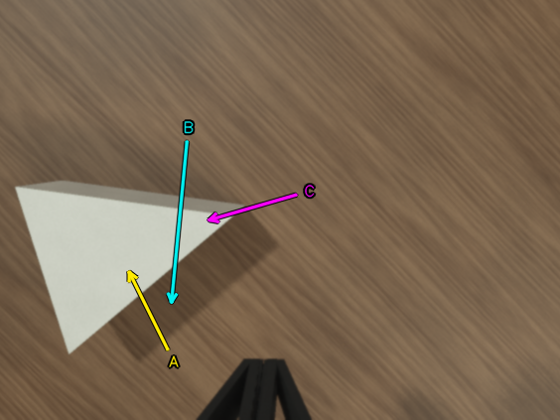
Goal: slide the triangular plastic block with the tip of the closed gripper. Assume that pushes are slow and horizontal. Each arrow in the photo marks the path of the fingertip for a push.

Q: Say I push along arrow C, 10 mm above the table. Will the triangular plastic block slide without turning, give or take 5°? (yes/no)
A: yes
